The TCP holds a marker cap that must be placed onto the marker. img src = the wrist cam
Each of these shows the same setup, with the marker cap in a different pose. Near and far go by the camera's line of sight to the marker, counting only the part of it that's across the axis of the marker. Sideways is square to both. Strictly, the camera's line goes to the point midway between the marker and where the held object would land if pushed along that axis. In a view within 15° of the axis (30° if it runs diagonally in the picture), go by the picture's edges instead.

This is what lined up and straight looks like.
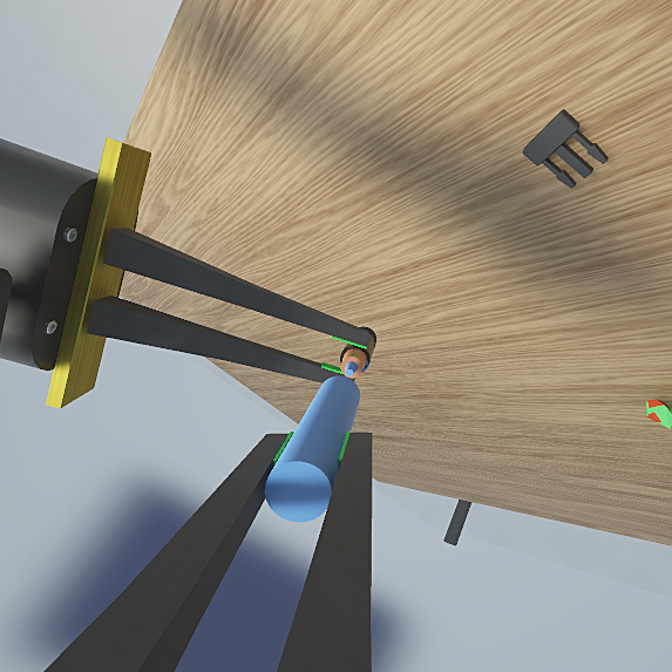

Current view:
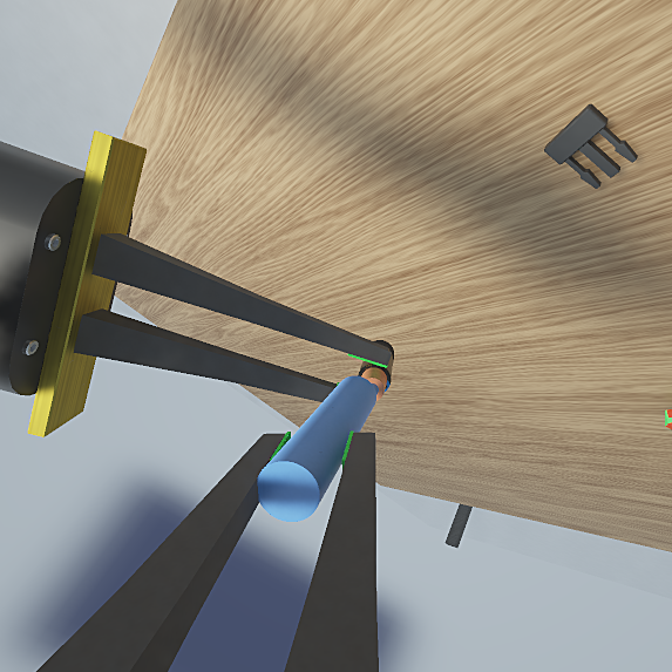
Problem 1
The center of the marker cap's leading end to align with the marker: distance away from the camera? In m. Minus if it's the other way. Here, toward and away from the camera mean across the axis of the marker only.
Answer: 0.0013
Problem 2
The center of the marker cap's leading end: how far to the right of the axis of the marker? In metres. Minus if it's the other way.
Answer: -0.0046

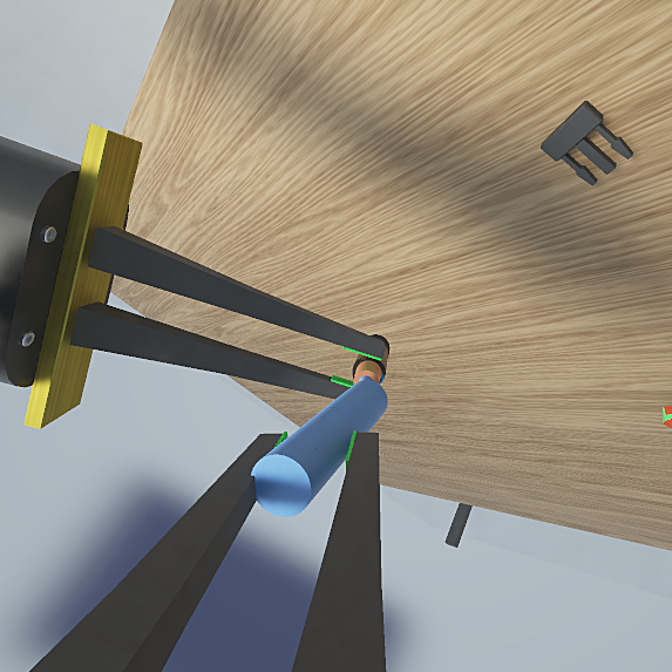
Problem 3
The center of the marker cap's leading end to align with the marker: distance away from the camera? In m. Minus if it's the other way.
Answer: -0.0007
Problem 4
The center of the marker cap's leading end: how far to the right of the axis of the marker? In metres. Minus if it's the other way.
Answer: 0.0022

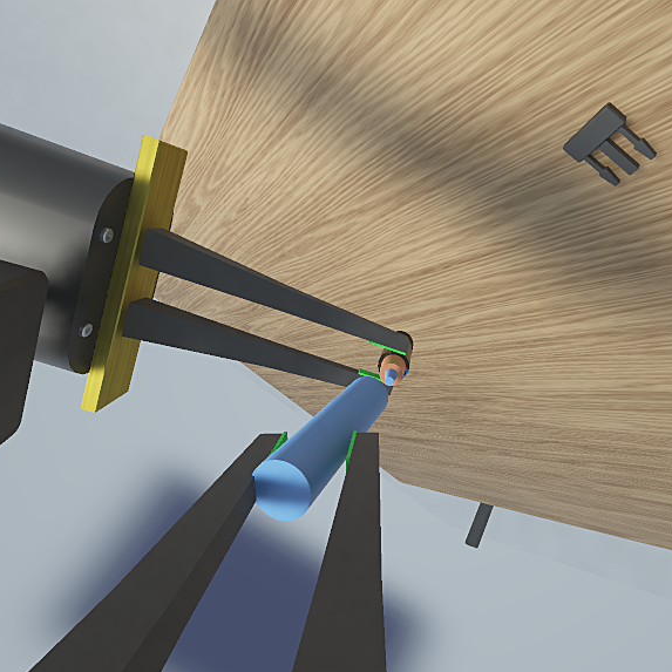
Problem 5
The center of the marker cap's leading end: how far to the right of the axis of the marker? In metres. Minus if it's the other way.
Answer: -0.0052

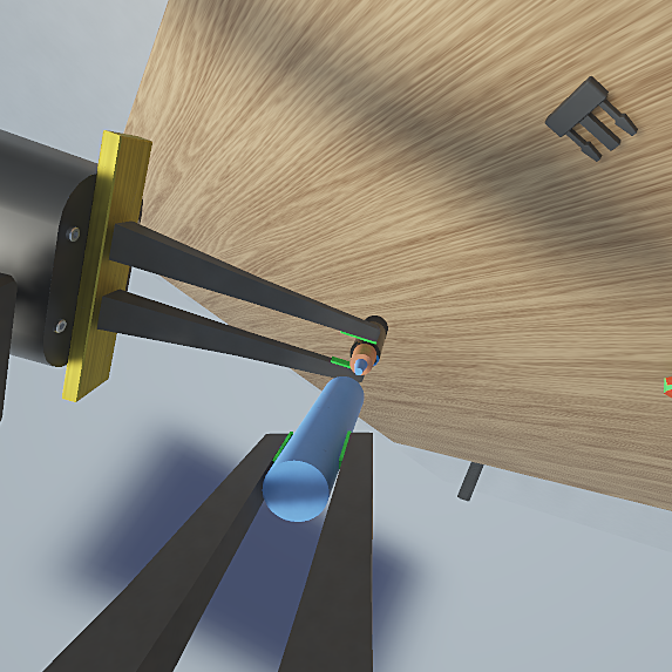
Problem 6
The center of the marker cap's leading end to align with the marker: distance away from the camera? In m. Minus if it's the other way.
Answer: 0.0001
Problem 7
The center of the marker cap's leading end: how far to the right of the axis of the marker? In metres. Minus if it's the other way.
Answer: -0.0017

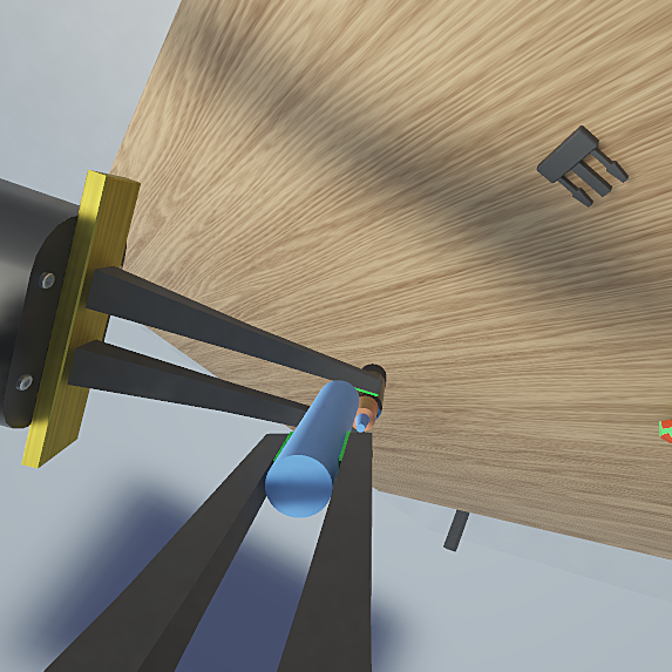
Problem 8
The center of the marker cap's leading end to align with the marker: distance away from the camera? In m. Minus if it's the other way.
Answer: 0.0095
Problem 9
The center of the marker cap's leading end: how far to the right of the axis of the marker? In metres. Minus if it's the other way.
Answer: -0.0099

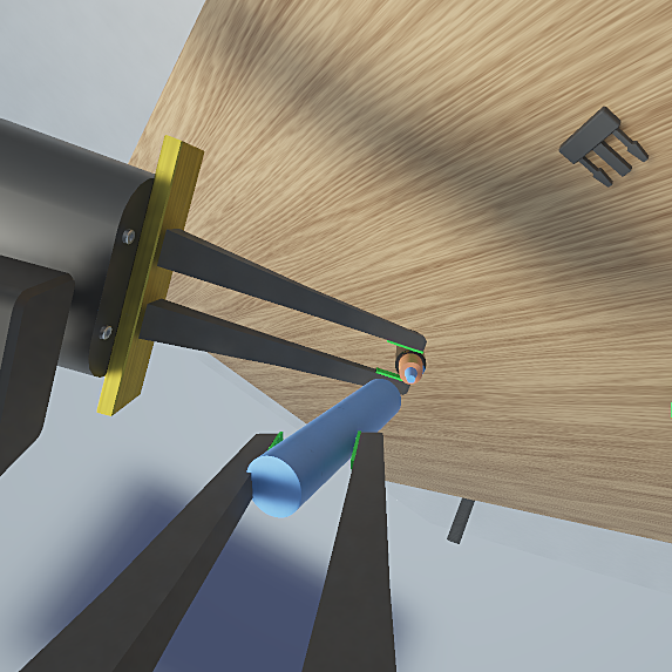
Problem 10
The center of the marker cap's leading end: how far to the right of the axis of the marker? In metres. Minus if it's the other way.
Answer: -0.0097

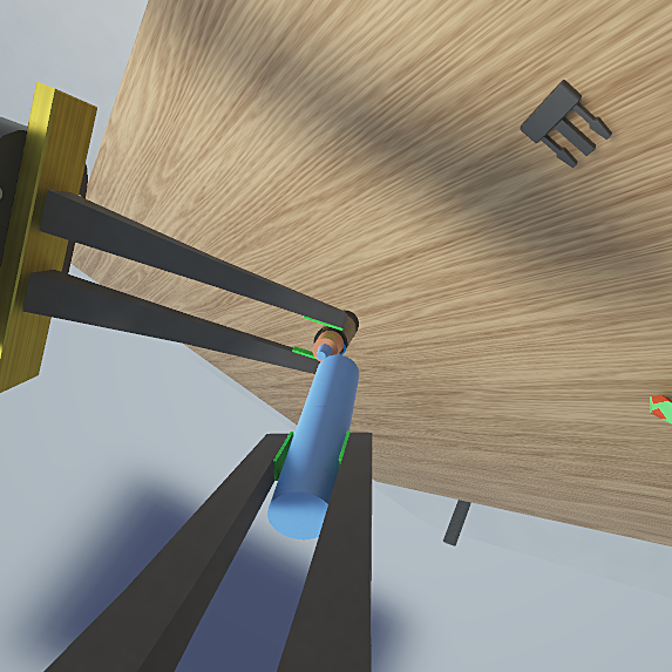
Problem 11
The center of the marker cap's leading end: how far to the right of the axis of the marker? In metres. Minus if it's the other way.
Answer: 0.0078
